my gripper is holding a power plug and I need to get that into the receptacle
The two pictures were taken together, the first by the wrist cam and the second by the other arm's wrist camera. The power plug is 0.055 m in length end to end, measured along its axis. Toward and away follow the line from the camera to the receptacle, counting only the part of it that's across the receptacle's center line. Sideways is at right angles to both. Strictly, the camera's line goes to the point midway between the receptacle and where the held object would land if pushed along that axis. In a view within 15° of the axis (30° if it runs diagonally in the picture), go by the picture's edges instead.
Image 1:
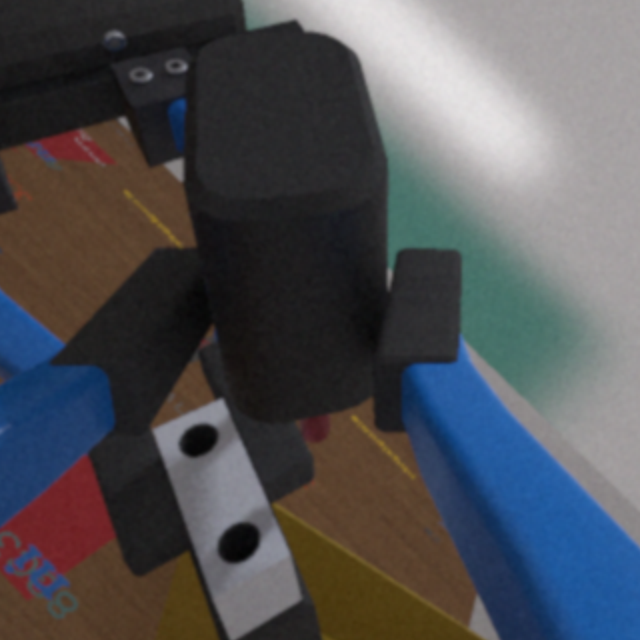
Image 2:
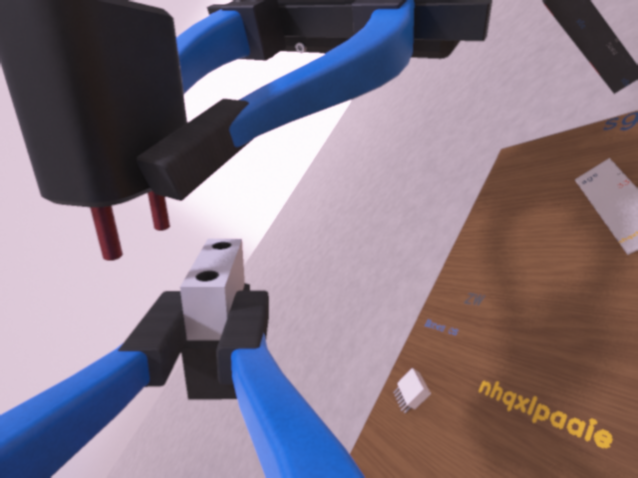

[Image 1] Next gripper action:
Roll the power plug 17 deg counterclockwise, as seen from its tail end. Move the power plug 17 mm left and 8 mm closer to the camera. Then push it straight in.

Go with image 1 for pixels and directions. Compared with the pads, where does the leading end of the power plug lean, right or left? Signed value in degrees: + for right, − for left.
-3

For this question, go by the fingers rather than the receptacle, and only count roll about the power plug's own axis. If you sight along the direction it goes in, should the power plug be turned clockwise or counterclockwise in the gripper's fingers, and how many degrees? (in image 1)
Clockwise, 15 degrees
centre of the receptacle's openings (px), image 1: (218, 488)
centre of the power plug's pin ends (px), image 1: (309, 380)
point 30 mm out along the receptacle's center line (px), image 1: (178, 374)
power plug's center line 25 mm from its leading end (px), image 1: (298, 275)
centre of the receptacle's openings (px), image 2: (215, 259)
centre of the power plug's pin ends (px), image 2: (140, 242)
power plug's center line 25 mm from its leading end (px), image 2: (120, 146)
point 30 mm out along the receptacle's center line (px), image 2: (205, 155)
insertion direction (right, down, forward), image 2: [-0.03, 0.92, 0.39]
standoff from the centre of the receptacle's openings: 8 mm
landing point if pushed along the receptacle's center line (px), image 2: (144, 268)
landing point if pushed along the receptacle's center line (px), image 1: (314, 407)
